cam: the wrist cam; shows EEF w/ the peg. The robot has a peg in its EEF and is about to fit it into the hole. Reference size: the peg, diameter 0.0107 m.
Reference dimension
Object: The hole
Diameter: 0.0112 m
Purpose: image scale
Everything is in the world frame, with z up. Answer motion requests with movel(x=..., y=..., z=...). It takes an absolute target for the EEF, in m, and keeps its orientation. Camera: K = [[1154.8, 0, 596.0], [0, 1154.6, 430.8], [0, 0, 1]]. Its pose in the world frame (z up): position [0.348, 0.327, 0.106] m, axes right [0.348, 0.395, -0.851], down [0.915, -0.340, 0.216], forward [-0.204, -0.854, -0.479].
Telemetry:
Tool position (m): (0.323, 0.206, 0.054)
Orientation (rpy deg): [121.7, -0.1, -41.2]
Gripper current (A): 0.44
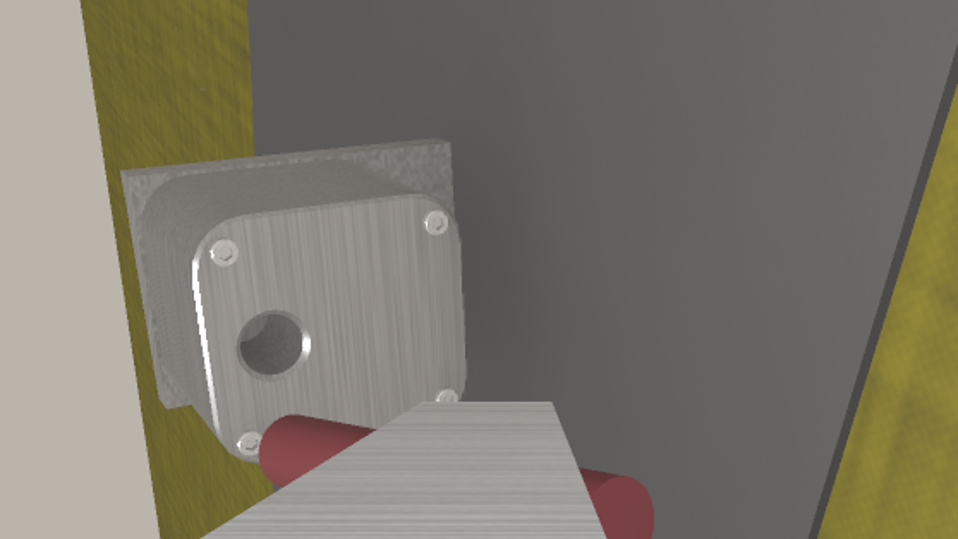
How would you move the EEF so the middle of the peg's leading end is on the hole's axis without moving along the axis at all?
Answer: movel(x=0.322, y=0.206, z=0.043)
